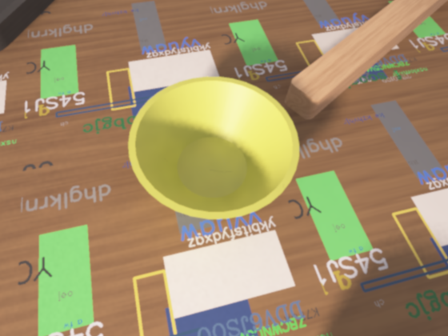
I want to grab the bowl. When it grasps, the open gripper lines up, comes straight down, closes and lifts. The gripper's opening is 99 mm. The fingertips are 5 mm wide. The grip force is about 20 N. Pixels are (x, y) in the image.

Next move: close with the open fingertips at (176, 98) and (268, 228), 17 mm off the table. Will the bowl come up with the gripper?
Yes.
